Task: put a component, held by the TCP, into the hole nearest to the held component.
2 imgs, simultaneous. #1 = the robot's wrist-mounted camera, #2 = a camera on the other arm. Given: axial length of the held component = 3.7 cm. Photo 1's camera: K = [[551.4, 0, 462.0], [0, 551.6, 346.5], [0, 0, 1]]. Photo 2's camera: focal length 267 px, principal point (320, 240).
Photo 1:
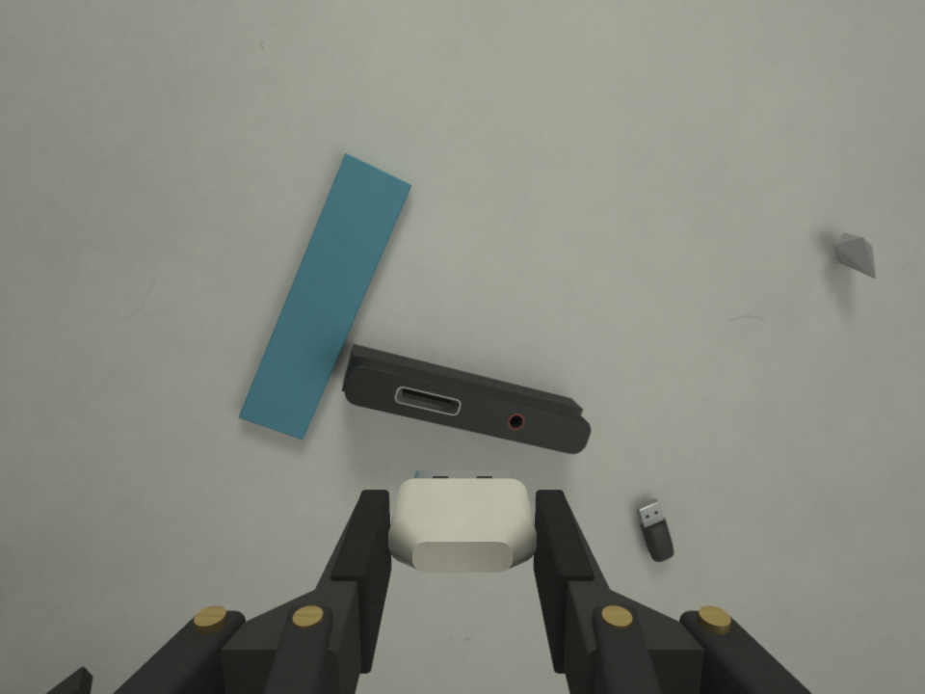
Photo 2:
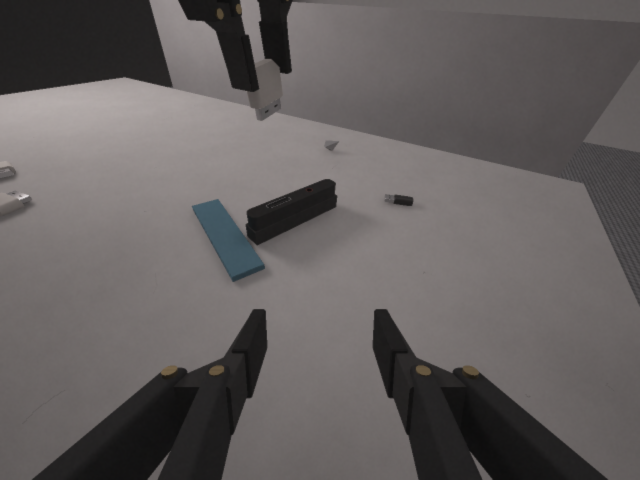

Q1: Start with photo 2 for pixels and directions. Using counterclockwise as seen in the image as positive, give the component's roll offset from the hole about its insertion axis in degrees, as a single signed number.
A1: 16.8
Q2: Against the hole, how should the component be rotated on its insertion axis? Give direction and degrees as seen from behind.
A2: Clockwise 16.8°
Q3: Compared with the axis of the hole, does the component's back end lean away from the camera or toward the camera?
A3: toward
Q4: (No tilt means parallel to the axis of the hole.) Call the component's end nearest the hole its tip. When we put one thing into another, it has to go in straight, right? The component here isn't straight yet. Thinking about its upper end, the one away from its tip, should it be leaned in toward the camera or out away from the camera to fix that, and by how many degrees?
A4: Out away from the camera, 6.6 degrees.
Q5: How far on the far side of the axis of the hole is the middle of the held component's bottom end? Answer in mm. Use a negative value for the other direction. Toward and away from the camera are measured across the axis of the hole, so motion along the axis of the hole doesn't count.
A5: 5
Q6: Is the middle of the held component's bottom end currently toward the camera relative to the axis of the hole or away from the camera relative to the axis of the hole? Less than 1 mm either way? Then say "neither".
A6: away
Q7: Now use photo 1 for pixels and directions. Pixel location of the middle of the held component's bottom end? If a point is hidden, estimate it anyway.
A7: (462, 479)
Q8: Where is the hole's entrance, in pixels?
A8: (428, 401)
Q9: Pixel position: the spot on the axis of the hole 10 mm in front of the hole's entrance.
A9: (430, 409)
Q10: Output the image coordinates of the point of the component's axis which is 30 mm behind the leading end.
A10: (462, 540)
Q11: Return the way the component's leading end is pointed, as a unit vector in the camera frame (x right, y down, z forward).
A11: [0.00, -0.23, 0.97]
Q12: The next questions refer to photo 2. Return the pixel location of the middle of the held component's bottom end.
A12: (269, 113)
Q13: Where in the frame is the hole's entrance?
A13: (278, 202)
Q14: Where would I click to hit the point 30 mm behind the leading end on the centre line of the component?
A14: (262, 73)
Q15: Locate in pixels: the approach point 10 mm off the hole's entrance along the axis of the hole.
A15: (278, 193)
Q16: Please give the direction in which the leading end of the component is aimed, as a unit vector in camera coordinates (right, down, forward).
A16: [0.04, 0.66, 0.75]
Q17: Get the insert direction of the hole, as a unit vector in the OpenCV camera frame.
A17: [-0.05, 0.76, 0.65]
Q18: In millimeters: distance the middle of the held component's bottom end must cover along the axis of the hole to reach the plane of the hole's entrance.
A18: 84 mm
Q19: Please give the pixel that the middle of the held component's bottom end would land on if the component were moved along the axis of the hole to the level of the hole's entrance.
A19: (275, 200)
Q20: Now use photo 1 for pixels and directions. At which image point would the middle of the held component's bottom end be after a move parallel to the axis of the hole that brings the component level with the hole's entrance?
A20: (431, 388)
